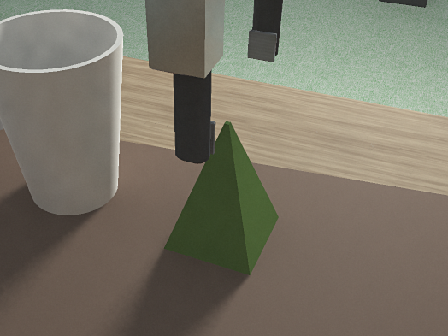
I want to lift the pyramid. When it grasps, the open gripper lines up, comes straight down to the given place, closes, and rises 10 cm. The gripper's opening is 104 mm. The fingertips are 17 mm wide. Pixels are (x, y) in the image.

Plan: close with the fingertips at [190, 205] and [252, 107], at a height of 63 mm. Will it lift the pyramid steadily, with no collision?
Yes.
